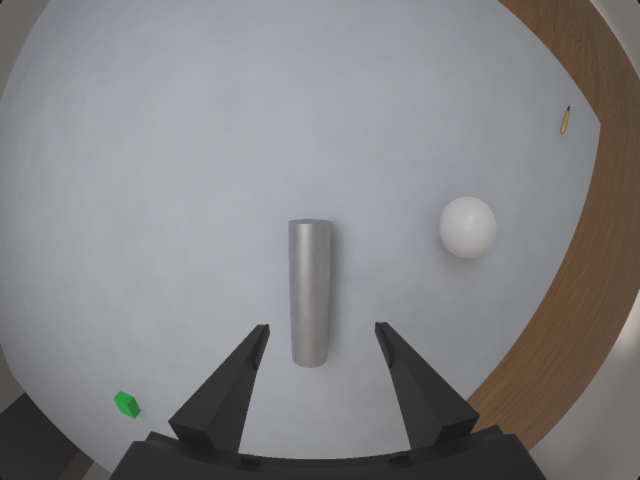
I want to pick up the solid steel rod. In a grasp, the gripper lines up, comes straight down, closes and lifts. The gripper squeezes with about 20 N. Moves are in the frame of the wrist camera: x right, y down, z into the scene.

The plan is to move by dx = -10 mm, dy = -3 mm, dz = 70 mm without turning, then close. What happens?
It's held firmly, and lifts cleanly.

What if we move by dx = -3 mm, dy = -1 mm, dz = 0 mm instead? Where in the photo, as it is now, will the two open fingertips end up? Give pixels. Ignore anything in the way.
[264, 326] and [369, 325]

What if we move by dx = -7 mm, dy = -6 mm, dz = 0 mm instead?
[255, 317] and [361, 316]

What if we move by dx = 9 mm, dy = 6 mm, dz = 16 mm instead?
[290, 329] and [383, 326]

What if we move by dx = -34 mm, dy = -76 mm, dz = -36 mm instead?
[174, 171] and [306, 160]

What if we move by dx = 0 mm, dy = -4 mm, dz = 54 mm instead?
[283, 299] and [359, 297]

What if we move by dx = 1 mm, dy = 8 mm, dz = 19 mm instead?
[277, 330] and [369, 329]

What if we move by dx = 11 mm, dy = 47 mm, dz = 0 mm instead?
[293, 400] and [387, 395]

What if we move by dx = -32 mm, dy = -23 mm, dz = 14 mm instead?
[221, 281] and [315, 281]
